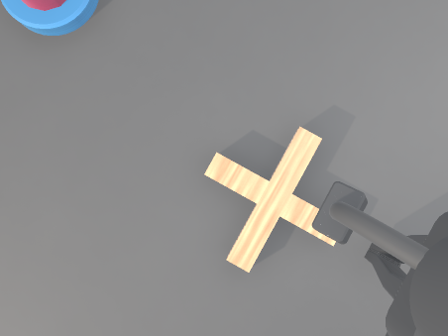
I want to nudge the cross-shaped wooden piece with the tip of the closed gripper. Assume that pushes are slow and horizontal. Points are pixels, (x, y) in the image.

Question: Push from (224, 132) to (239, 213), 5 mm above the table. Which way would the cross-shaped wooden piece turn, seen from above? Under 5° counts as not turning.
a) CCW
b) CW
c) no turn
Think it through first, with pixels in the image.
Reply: In the image, it goes mostly down.
The center of mass is at (273, 198).
The push's line passes left of the center of mass.
Pushing down, left of the center of mass, turns it counterclockwise.
Answer: a
